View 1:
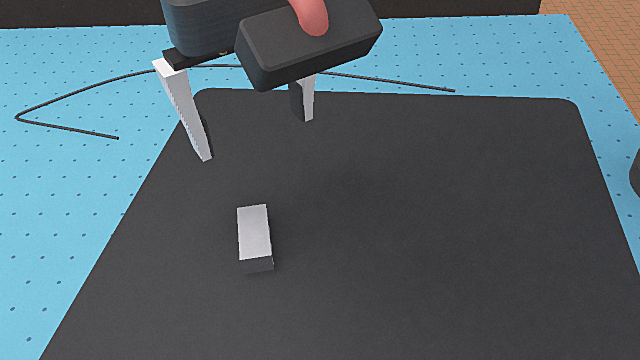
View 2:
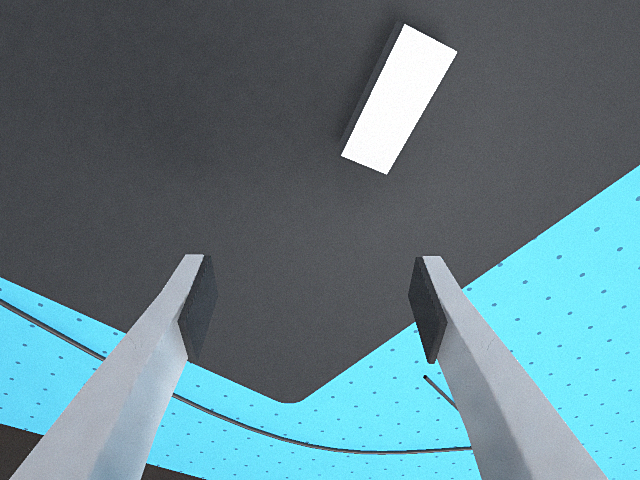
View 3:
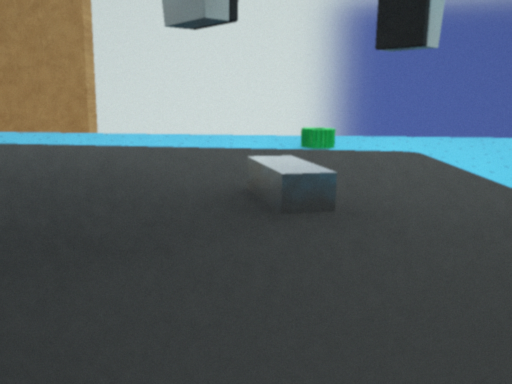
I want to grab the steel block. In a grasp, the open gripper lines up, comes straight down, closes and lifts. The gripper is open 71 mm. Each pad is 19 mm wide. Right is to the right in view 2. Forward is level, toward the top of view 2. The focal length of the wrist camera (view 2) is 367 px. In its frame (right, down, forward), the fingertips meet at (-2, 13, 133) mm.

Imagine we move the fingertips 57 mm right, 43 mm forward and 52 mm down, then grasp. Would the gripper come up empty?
Yes
